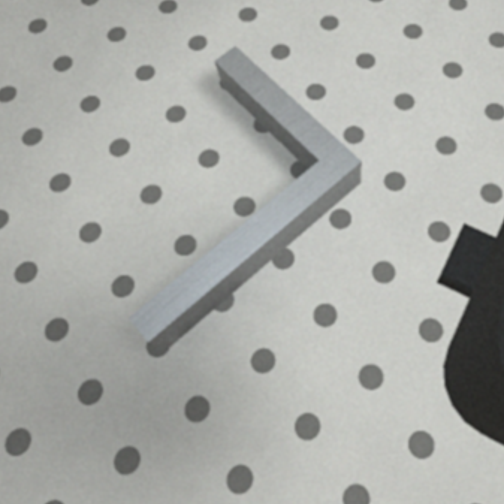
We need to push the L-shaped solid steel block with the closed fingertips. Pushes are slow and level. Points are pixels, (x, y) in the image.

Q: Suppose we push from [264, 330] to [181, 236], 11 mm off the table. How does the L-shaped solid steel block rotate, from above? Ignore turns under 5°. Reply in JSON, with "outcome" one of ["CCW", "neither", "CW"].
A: {"outcome": "CW"}
